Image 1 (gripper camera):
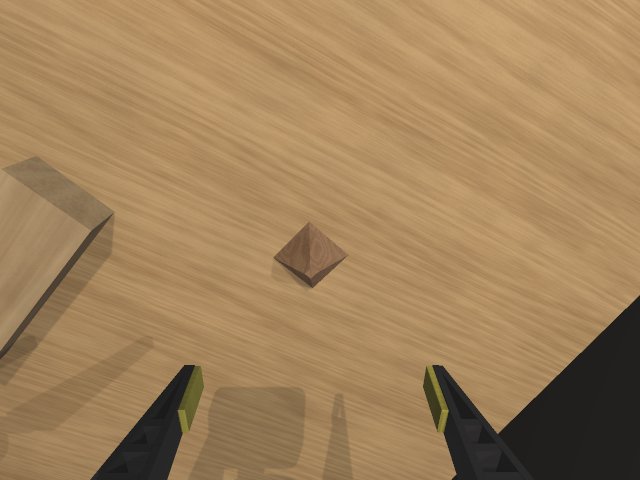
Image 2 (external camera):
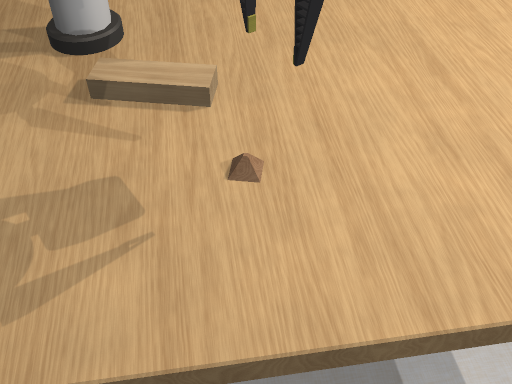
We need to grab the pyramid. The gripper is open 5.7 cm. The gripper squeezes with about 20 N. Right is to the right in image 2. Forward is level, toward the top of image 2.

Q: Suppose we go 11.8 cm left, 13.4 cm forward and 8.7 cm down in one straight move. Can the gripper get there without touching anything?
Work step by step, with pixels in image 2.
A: Path of the gripper's tip: [273, 47] to [158, 57]
Height above the table: 11.6 cm to 3.0 cm
Nothing is in the way.
Answer: Yes.
